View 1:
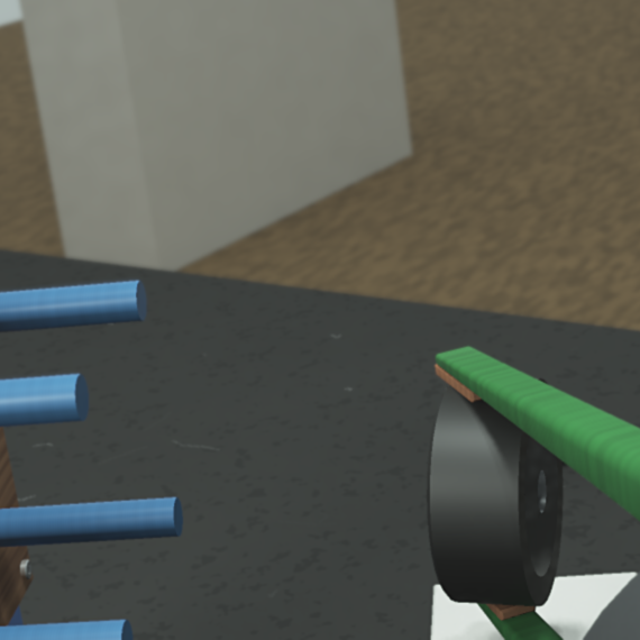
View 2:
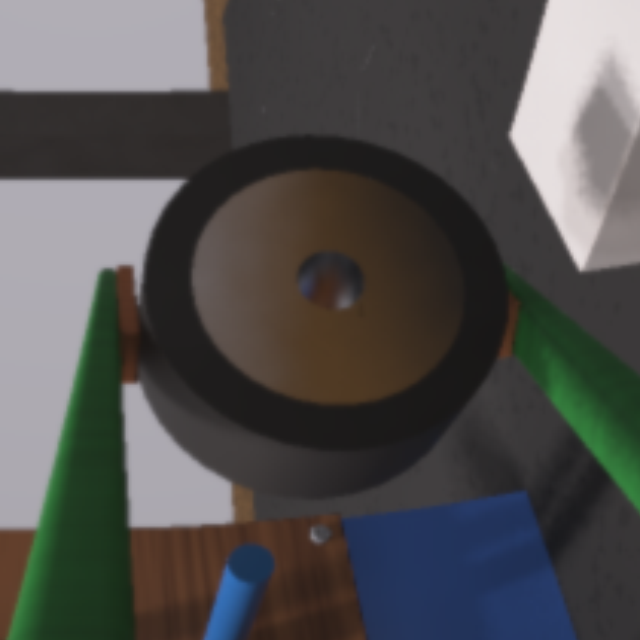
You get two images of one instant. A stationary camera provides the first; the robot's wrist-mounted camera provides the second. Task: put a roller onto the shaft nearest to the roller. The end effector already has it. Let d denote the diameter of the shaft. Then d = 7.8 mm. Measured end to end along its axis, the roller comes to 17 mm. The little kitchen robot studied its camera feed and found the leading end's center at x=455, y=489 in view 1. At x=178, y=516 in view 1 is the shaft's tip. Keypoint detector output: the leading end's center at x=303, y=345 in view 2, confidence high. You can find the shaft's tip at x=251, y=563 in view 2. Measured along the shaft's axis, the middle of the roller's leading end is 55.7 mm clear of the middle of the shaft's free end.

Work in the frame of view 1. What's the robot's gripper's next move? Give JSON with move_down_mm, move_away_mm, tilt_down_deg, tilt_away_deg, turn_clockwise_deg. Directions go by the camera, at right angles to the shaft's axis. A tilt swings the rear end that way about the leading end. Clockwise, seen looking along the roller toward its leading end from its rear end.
{"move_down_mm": 2.0, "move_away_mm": -4.1, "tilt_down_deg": -5, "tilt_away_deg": 10, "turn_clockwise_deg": 0}
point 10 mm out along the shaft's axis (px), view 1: x=226, y=513
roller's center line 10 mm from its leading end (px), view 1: x=504, y=490
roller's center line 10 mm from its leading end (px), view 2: x=318, y=309
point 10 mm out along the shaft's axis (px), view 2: x=260, y=536
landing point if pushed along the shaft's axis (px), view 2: x=248, y=540
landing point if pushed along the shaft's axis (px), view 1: x=182, y=506
